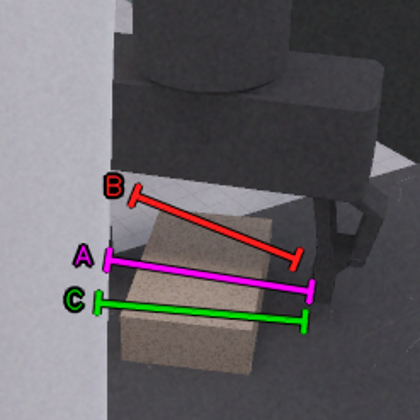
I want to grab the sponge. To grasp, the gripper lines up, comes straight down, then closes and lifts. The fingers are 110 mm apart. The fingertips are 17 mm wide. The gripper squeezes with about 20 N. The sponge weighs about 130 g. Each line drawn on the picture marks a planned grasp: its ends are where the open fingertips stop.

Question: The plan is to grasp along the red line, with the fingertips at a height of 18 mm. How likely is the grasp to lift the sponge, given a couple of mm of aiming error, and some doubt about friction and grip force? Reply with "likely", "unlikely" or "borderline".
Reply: unlikely
